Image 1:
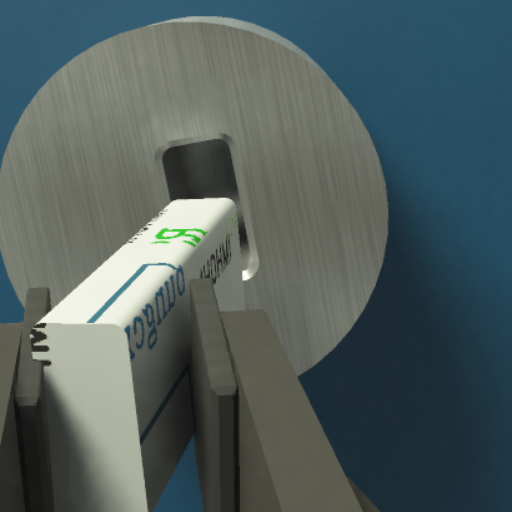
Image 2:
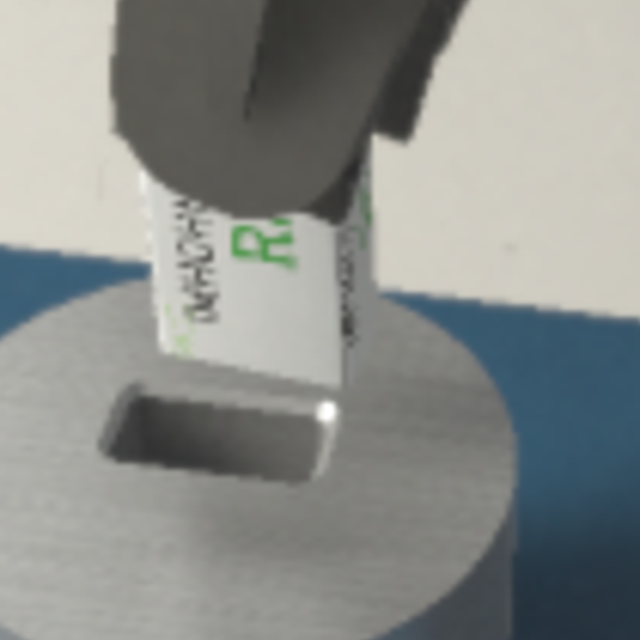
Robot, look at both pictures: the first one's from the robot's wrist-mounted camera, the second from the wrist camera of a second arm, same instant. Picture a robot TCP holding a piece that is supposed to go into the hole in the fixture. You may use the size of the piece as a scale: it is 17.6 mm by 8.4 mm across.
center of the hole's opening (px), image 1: [206, 211]
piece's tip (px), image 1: [207, 269]
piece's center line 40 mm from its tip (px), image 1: [100, 411]
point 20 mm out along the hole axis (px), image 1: [196, 249]
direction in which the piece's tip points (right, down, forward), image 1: [0.34, -0.21, 0.92]
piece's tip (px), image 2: [269, 334]
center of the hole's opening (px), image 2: [219, 430]
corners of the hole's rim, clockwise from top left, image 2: [132, 385], [332, 409], [310, 478], [104, 452]
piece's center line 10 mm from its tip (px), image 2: [263, 254]
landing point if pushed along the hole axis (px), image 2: [271, 438]
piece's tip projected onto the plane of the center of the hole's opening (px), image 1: [212, 245]

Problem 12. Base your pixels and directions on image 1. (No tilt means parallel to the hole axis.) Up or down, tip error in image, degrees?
Up 2°

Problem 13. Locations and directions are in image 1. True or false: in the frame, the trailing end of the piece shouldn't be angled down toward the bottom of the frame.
True

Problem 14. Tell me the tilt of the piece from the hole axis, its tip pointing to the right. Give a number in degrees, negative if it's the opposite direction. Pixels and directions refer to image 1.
10

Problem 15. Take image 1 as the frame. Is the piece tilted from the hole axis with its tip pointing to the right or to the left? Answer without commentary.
right

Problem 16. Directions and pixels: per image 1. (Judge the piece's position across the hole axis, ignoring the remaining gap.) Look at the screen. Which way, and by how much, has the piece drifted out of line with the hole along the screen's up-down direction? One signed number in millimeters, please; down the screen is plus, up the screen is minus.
+5 mm

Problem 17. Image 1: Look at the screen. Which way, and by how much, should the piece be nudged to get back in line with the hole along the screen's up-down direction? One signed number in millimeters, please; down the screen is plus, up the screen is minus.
-5 mm

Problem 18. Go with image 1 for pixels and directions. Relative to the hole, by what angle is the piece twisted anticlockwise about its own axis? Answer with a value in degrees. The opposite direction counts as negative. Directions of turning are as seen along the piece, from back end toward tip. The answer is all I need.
-6

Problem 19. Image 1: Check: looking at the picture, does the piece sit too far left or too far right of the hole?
Too far right

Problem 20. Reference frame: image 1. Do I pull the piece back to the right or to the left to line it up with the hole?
left

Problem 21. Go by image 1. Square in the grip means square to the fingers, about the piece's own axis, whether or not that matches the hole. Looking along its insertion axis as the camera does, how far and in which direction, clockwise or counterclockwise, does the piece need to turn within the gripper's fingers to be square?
It needs to turn 3° clockwise in the fingers.

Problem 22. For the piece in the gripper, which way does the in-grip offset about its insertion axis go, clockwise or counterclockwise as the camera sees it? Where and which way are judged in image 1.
counterclockwise
